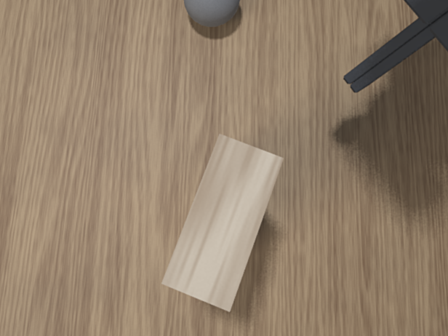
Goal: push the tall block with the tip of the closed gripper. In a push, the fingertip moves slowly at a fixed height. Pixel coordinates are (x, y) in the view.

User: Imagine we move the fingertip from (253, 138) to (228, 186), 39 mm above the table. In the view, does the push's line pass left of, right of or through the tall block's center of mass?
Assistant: Through it

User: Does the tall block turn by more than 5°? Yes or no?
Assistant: No
